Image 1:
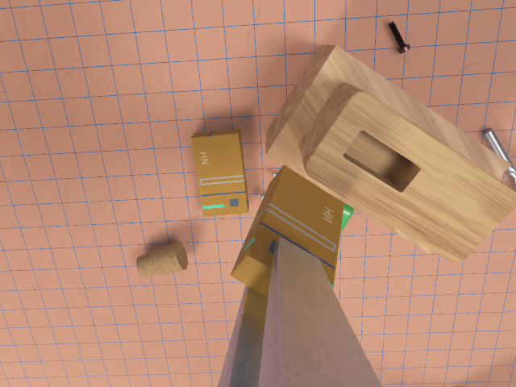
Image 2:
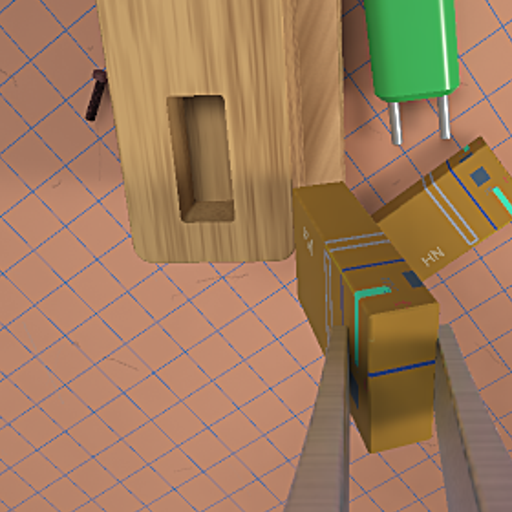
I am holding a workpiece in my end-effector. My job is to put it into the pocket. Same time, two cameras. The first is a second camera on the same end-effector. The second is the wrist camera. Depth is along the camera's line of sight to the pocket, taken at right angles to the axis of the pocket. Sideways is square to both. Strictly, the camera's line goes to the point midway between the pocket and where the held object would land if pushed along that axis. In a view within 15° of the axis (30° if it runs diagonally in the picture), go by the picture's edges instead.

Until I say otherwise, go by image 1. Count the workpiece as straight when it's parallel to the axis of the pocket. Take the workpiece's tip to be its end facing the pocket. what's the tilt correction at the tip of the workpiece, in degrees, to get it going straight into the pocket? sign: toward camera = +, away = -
-4°

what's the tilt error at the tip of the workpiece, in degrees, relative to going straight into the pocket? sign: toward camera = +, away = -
+4°

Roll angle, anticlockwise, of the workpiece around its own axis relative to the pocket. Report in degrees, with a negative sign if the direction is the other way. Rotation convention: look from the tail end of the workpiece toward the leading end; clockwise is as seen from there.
0

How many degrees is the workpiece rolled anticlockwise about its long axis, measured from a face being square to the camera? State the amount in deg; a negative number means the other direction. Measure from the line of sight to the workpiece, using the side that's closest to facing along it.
-21

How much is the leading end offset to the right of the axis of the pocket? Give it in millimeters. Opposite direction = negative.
-37

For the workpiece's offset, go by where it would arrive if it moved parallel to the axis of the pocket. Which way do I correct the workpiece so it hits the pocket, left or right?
right
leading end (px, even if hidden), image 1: (306, 193)
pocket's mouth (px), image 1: (382, 162)
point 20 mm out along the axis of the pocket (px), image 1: (395, 176)
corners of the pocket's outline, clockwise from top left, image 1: (361, 129), (422, 168), (401, 193), (342, 156)
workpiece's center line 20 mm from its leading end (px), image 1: (299, 219)
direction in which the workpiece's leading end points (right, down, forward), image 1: [0.25, -0.55, 0.80]
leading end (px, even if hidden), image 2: (319, 241)
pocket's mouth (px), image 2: (201, 161)
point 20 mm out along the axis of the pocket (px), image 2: (183, 186)
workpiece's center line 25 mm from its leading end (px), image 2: (348, 289)
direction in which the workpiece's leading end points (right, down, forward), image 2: [-0.30, -0.42, 0.86]
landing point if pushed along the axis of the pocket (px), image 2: (320, 236)
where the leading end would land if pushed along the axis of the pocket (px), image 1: (305, 190)
